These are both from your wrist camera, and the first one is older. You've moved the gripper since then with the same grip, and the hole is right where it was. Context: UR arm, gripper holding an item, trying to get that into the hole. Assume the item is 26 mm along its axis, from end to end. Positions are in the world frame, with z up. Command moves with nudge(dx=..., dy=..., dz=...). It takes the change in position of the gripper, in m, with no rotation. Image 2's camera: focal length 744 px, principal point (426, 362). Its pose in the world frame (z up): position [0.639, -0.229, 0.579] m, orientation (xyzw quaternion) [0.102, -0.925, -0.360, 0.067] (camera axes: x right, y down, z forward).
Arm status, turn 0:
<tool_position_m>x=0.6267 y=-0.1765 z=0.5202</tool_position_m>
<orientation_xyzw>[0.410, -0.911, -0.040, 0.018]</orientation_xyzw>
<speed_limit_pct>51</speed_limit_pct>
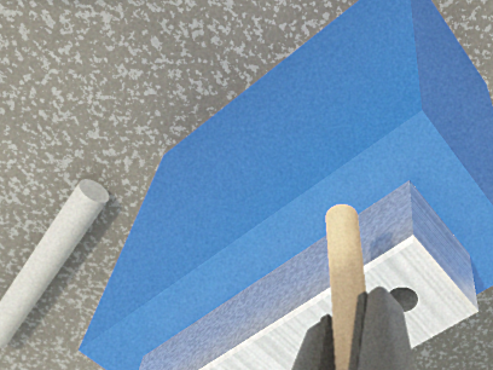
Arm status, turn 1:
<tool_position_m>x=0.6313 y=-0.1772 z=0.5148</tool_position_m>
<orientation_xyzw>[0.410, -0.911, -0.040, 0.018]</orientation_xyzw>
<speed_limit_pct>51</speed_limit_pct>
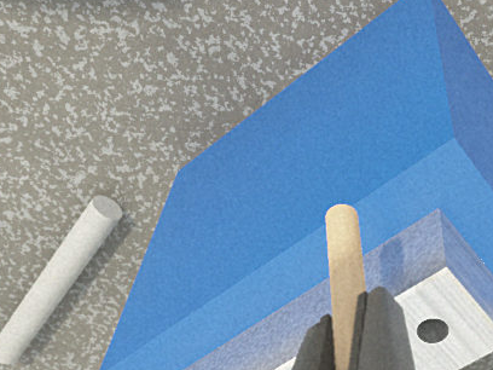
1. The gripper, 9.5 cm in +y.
nudge(dx=0.0000, dy=0.0950, dz=0.0000)
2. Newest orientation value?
[0.410, -0.911, -0.040, 0.018]
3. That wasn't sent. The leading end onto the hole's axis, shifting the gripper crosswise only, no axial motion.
nudge(dx=-0.0161, dy=0.0171, dz=0.0000)
